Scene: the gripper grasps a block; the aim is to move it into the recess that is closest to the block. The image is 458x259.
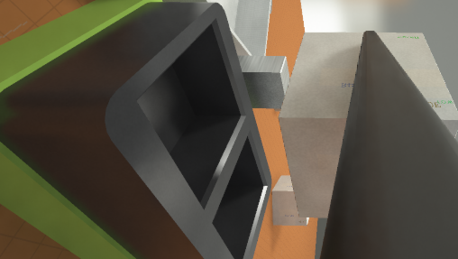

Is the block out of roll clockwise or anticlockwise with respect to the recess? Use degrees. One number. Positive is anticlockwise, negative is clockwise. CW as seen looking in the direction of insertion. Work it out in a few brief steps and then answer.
Across its leading end, its midline runs from (293, 65) to (307, 163)
Matched to the recess, that would run from (293, 65) to (307, 163)
So it's rolled about 0°
Final answer: 0

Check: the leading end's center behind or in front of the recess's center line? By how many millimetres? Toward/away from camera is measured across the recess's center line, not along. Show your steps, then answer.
Leading end at (301, 121), recess at (210, 110)
Gap along the axis ≈ 42.7 mm
Pushed straight in, it lands at (203, 120)
Its miss has a component of 6.0 px toward the viewer
Scale that way ≈ 1.16 px/mm
Offset = 6.0 / 1.16 = 5.2 mm
Final answer: in front, 5.2 mm

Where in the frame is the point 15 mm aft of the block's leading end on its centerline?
(336, 122)

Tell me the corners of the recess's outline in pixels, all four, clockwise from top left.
(215, 23), (244, 115), (204, 203), (143, 100)

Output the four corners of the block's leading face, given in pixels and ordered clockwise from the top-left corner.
(304, 31), (313, 123), (298, 217), (277, 117)

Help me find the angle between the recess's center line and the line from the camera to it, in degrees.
63°

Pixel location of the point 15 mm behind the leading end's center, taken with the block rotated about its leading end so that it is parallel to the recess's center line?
(336, 122)
